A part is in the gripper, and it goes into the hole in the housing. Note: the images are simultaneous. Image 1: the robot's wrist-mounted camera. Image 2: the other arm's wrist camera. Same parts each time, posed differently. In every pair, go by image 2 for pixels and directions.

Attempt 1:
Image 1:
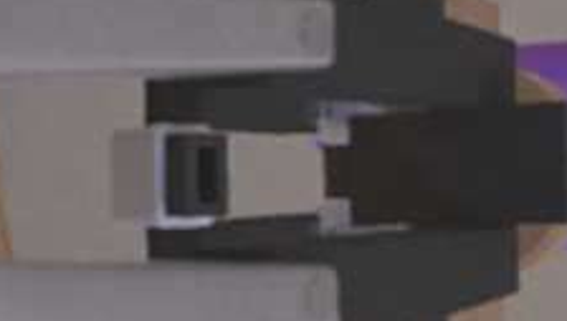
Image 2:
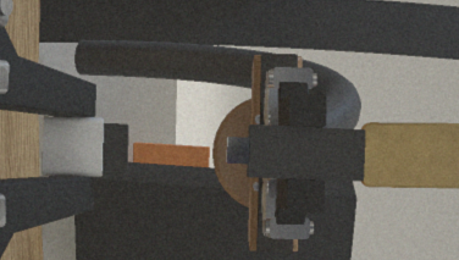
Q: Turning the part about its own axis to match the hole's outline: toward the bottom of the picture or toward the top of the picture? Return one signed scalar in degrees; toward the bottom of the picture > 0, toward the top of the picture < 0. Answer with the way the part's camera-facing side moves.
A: 0
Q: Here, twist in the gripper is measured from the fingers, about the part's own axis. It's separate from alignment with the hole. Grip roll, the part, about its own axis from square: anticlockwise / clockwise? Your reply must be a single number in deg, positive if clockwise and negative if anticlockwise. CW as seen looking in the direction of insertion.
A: 0
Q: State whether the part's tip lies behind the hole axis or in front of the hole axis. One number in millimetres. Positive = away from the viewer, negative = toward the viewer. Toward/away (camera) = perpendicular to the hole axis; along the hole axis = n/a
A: -3
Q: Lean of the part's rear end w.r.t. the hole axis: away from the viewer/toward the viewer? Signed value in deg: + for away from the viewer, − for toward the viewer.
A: -13
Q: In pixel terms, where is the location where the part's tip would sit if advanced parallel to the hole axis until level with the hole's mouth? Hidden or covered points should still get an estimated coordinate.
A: (128,147)

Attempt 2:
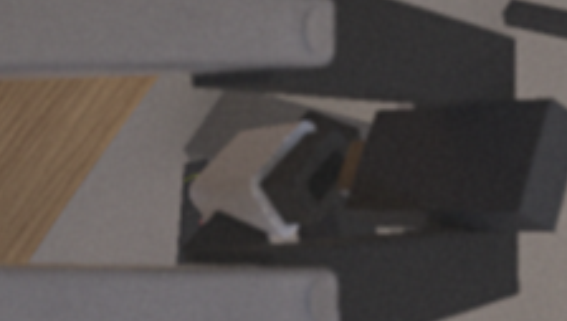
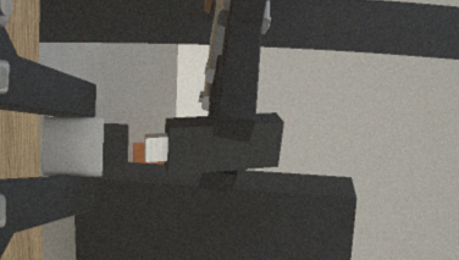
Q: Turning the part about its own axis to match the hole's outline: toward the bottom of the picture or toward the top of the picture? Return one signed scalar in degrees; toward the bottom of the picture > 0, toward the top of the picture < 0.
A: -28
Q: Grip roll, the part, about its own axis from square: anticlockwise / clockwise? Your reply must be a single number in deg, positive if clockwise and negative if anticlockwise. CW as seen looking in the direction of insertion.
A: 24
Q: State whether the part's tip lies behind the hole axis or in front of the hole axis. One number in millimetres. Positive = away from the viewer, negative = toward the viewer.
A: 0
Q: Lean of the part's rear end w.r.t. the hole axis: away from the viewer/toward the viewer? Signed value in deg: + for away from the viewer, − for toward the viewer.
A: 0
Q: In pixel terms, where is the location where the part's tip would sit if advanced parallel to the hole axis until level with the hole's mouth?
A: (126,147)

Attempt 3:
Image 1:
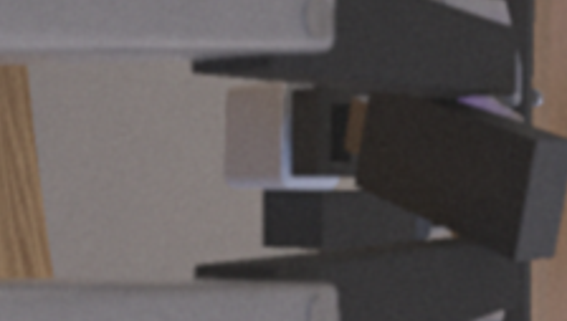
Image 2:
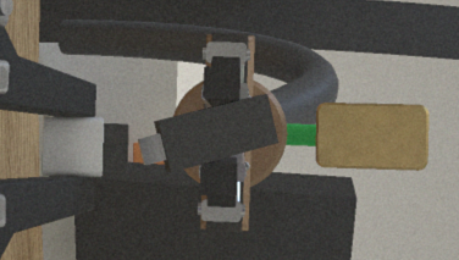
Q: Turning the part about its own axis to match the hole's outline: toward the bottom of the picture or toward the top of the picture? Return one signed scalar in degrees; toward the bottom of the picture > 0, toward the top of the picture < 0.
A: -2
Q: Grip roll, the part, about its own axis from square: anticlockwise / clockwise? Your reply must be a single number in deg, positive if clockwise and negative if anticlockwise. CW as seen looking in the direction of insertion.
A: 0
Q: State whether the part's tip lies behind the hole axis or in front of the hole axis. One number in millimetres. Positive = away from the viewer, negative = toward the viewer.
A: 1
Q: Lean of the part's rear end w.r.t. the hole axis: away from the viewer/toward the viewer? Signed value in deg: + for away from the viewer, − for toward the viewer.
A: 1
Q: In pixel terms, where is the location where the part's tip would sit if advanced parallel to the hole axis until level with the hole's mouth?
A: (126,151)

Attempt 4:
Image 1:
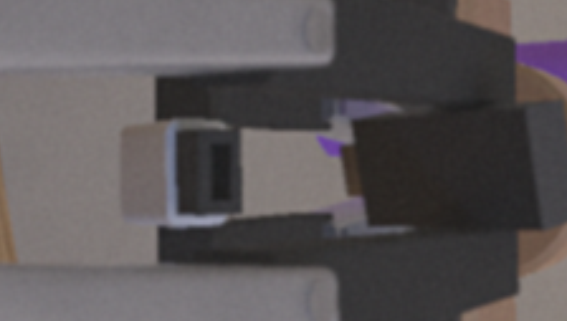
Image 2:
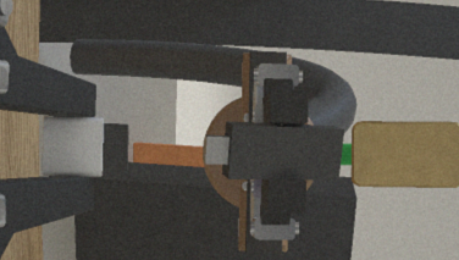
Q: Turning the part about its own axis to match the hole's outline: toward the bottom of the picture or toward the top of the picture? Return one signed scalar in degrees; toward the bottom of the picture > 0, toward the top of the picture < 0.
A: -11
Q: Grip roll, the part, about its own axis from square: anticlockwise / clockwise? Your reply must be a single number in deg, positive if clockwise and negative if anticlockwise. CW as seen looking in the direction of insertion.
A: -11
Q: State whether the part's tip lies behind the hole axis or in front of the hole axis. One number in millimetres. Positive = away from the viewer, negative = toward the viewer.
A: -9
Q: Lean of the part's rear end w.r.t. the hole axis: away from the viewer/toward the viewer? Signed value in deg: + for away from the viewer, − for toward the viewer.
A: 0
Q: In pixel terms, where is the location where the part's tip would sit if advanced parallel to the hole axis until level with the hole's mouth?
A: (130,147)

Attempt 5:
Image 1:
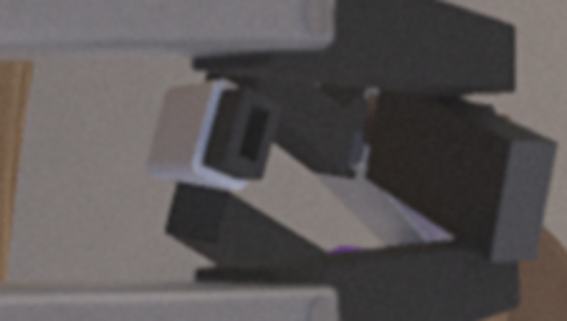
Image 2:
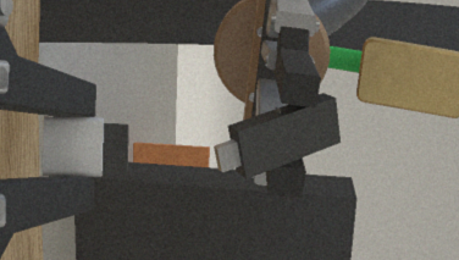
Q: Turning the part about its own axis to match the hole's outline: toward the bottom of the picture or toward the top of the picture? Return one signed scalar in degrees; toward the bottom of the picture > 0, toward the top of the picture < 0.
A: -19
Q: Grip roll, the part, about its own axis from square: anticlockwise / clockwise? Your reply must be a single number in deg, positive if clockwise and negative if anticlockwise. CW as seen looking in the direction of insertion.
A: 2
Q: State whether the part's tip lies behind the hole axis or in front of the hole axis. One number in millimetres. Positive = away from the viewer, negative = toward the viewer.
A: -3
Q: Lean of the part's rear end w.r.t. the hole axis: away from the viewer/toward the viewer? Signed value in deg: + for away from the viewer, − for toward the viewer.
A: 5
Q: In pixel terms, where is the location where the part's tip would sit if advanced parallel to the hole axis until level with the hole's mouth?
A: (128,157)

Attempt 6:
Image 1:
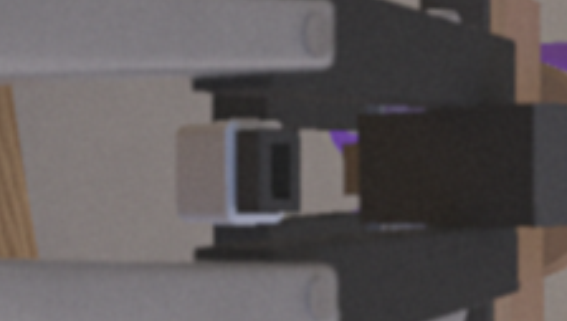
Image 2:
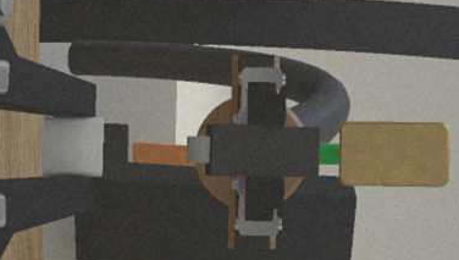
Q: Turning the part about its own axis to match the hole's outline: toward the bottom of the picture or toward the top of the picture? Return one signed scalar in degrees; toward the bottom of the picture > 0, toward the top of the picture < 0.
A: 0
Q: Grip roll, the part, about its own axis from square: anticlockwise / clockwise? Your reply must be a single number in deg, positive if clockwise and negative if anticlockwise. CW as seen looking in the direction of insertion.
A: 0
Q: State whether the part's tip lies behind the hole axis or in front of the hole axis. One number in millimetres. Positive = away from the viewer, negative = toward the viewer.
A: 0
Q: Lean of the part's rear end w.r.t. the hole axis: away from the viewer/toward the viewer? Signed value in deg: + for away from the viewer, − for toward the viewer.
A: 0
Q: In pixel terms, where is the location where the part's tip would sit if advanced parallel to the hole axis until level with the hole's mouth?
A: (126,147)
